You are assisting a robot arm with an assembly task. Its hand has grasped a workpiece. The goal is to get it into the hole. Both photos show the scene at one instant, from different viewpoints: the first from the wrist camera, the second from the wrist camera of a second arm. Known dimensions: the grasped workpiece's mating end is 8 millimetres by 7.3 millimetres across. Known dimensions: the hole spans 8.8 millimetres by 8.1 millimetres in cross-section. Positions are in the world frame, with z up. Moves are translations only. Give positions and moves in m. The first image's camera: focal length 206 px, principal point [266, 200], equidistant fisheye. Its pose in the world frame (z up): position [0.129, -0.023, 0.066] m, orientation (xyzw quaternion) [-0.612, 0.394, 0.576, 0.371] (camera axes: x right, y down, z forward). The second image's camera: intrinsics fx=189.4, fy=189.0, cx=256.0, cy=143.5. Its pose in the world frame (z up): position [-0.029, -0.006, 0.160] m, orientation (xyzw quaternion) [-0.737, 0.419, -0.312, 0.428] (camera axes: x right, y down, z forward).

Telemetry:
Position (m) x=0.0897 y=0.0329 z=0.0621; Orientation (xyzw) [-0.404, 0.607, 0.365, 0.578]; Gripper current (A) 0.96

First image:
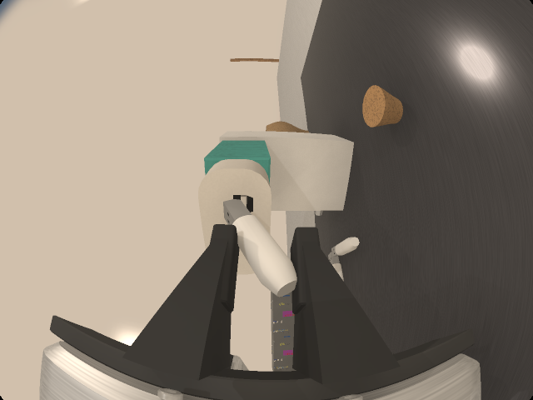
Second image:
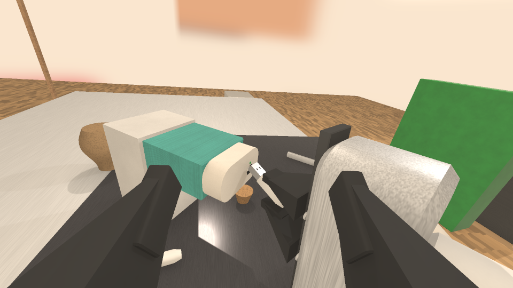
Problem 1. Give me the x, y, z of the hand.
x=0.0897 y=0.0329 z=0.0621
